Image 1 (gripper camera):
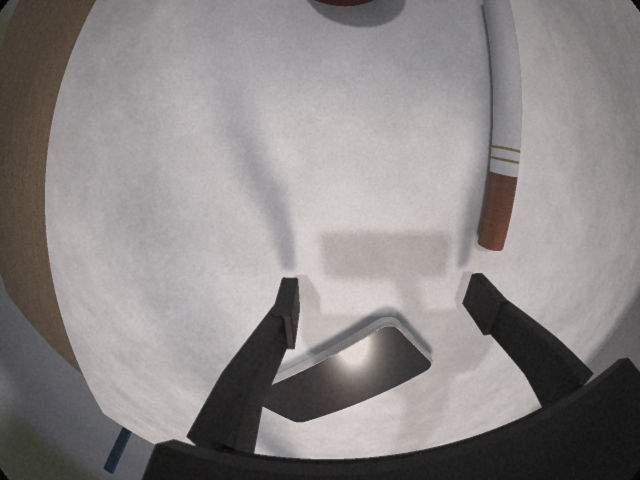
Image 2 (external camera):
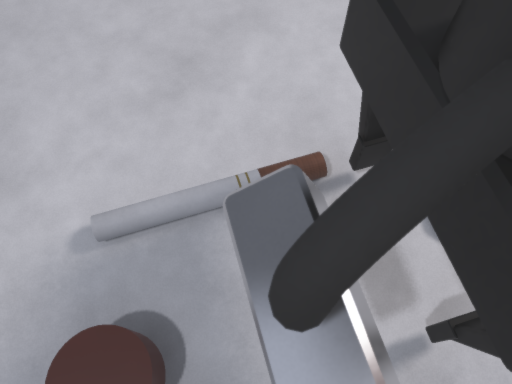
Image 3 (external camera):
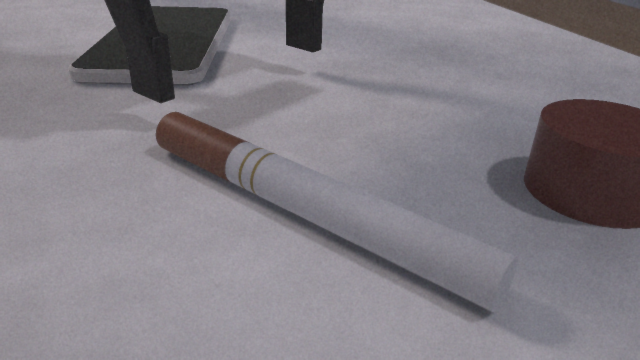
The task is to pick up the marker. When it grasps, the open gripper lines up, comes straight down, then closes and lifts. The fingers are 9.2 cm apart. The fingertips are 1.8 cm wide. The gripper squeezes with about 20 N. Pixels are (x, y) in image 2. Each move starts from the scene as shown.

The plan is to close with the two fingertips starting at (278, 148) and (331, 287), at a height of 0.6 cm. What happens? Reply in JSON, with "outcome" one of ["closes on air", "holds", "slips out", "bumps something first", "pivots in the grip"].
{"outcome": "holds"}

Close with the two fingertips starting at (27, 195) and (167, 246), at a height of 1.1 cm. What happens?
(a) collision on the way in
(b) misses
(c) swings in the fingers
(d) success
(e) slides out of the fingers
e

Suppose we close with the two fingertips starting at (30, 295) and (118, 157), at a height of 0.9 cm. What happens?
A finger catches its edge, and pushes it aside.

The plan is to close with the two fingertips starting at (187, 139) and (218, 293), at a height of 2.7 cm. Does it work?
No

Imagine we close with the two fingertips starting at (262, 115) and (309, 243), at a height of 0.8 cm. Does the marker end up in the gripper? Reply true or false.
true

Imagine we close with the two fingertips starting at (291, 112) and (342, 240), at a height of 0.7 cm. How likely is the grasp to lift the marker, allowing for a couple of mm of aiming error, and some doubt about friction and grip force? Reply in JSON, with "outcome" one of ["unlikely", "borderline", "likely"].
{"outcome": "likely"}

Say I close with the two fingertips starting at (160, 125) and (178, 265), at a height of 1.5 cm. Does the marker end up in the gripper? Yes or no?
No

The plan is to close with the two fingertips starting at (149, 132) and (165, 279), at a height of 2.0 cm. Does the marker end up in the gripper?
No

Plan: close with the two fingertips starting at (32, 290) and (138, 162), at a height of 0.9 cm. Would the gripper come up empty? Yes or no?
Yes

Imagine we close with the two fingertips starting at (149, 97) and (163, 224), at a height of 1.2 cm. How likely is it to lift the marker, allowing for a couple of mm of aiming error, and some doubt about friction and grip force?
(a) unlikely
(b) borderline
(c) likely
b
